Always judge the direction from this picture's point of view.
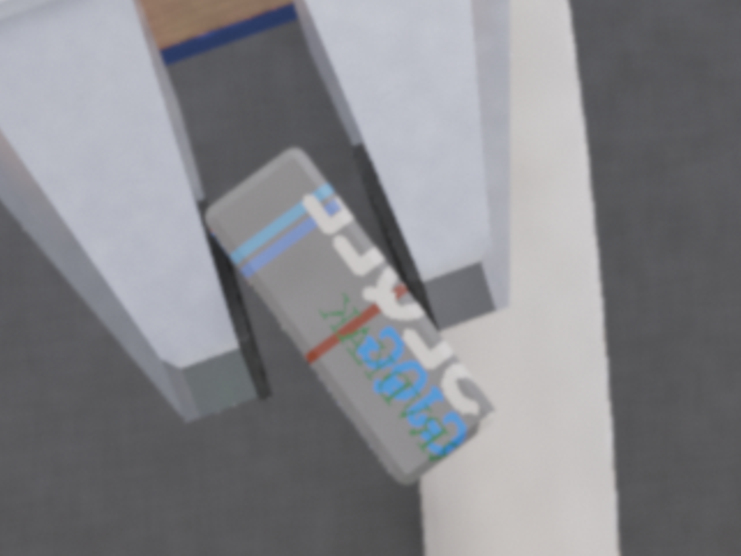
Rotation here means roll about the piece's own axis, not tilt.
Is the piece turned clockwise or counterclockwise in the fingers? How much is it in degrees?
17° counterclockwise
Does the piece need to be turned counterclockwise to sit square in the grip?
no
